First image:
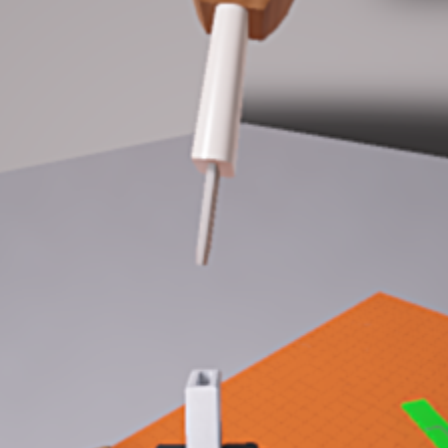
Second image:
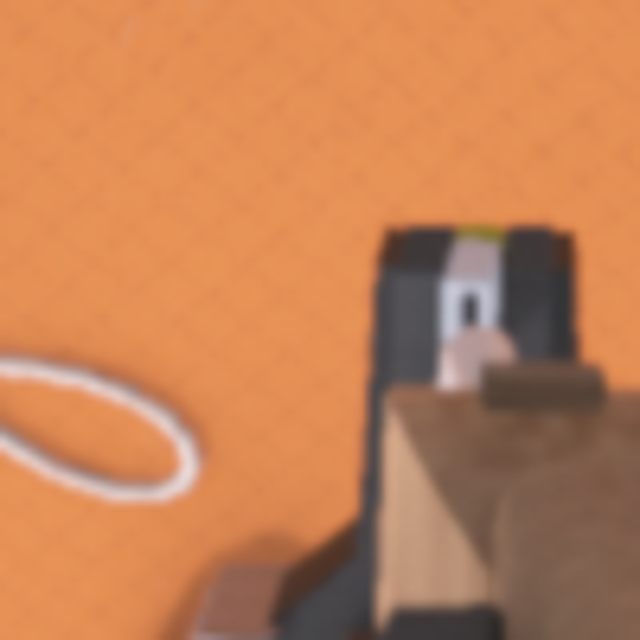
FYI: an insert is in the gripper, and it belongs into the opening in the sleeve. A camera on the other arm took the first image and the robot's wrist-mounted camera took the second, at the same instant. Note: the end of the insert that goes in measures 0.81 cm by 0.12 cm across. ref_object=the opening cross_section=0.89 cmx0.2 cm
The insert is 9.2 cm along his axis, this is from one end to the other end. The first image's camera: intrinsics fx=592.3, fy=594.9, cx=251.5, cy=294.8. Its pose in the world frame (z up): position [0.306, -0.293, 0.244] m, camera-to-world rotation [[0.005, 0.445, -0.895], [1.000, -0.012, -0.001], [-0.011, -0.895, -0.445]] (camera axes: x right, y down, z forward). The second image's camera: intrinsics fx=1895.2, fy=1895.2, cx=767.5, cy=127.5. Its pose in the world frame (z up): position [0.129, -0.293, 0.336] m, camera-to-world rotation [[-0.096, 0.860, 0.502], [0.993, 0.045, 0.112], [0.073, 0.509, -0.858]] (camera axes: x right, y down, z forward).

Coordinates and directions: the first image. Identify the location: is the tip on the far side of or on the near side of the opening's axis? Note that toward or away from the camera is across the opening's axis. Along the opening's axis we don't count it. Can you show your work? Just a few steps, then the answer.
The first image: tip at (202, 264), opening at (204, 378)
The second image: tip at (458, 378), opening at (468, 338)
Let g be the gap along the axis, d the offset away from the first image's camera, and s the offset to the right in the first image
s ≈ 0.1 mm
In the first image it looks 16.0 mm out along the axis: 0.97 g + 0.23 d = 16.0
In the second image it looks 3.3 mm out along the axis: 0.28 g - 0.93 d - 0.21 s = 3.3
Solving: g = 16.2 mm, d = 1.3 mm
Answer: far side
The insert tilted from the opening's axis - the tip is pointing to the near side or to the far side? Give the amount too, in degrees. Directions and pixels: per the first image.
near side, 3 degrees
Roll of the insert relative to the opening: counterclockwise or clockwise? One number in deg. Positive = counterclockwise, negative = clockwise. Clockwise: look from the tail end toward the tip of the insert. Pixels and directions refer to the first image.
-2
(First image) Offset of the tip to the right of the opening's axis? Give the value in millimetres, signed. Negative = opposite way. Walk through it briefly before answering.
Tip at (202, 264), opening at (204, 378)
Gap along the axis ≈ 16.2 mm
Pushed straight in, it lands at (204, 375)
Its miss has a component of 0.3 px right
Scale that way ≈ 6.9 px/mm
Offset = 0.3 / 6.9 = 0.0 mm
Answer: 0.0
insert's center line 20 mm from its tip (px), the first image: (220, 124)
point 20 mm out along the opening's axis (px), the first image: (201, 238)
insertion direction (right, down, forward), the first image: [0.01, 0.99, 0.10]
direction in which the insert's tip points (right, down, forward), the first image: [-0.13, 0.99, 0.04]
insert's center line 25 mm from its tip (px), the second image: (490, 466)
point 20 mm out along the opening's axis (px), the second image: (455, 408)
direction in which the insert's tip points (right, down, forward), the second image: [-0.25, -0.12, 0.96]
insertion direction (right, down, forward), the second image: [-0.10, -0.17, 0.98]
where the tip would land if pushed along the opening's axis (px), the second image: (468, 324)
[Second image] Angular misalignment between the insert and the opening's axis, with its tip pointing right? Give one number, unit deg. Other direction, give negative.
-8
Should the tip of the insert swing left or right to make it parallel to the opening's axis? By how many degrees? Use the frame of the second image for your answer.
right, 8 degrees
